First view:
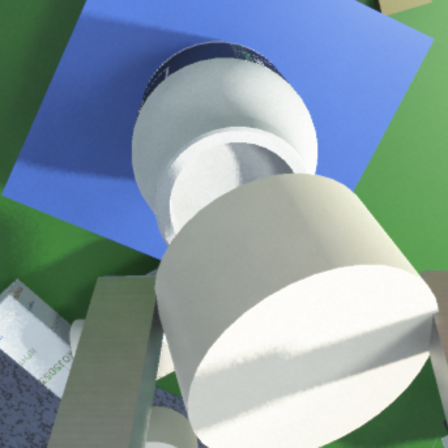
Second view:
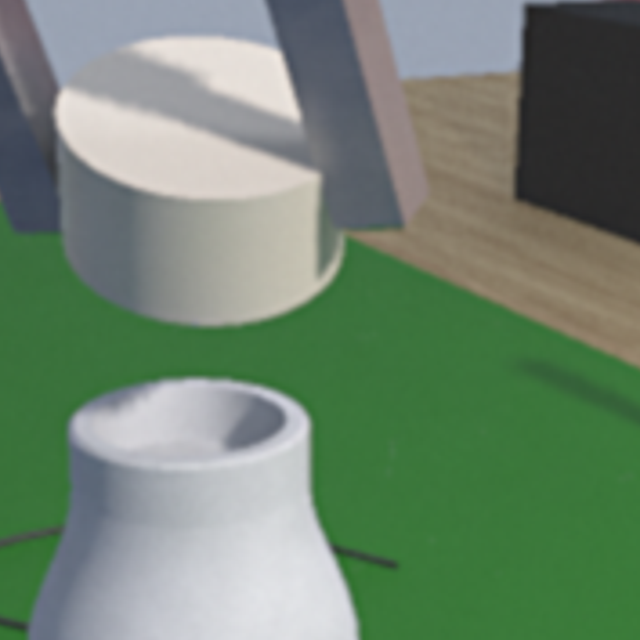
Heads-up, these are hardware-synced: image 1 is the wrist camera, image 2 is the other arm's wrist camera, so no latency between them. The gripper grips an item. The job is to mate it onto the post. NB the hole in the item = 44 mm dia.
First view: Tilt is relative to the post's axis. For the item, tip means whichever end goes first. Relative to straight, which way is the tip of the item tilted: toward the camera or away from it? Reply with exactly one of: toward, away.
toward
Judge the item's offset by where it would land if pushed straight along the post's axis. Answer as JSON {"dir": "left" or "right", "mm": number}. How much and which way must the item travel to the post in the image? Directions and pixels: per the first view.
{"dir": "left", "mm": 3.4}
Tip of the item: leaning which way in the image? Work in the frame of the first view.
Left
